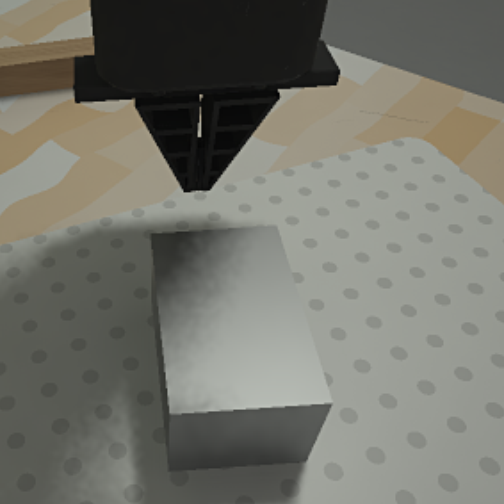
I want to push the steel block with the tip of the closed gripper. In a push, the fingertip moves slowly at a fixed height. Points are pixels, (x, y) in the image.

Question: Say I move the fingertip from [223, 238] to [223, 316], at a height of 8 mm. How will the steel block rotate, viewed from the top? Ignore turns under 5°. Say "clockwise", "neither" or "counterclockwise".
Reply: neither
